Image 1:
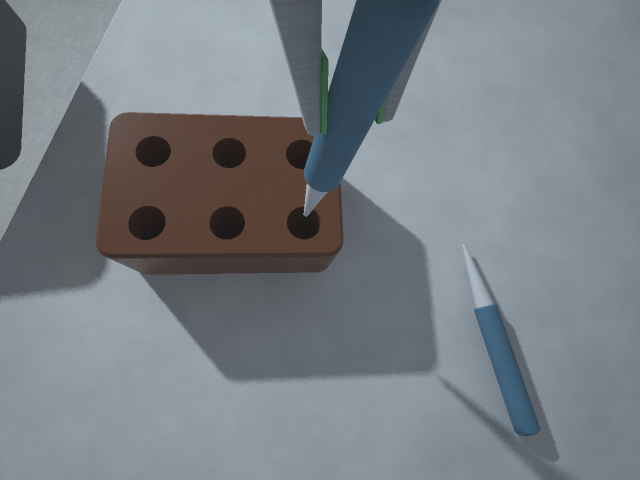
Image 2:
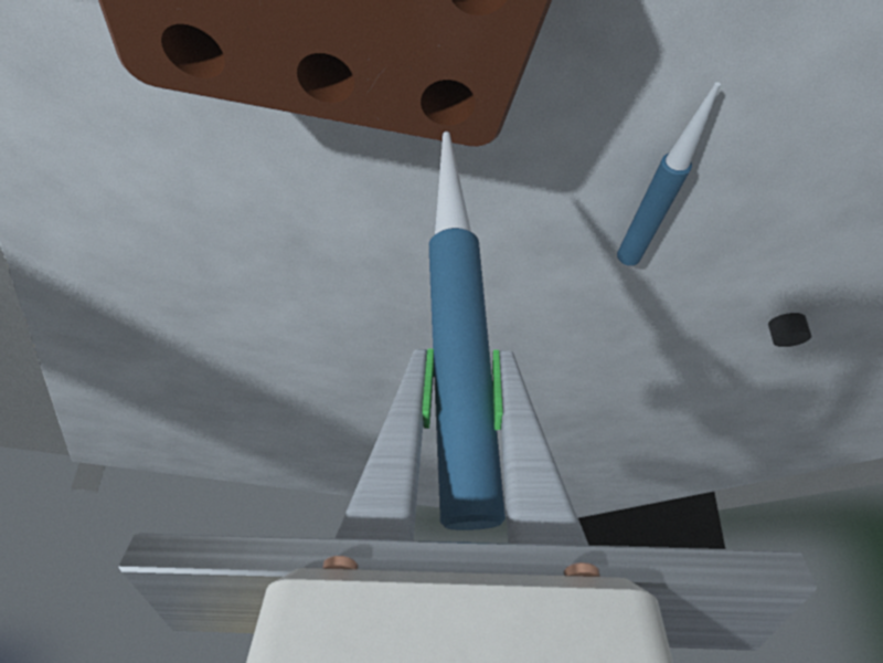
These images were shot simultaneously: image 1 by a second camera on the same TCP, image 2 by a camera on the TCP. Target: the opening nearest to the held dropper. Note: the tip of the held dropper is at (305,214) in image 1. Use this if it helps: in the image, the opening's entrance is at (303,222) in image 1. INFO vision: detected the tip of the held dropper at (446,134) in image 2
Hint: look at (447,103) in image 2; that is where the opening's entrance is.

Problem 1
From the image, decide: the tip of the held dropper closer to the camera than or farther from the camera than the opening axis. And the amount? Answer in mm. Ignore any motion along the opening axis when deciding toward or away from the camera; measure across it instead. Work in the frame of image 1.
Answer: 0 mm

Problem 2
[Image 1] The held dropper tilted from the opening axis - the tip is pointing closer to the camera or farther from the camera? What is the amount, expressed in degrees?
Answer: Closer, 2°

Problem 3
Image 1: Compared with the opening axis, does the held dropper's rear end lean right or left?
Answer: Right
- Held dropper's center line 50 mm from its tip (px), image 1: (328,160)
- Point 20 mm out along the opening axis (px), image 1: (307,208)
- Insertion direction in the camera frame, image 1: [-0.10, 0.25, 0.96]
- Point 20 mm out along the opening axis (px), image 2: (445,151)
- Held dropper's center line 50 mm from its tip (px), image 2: (456,277)
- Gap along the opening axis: 13 mm
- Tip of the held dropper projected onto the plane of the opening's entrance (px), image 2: (447,103)
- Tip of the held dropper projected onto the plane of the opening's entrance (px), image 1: (303,223)
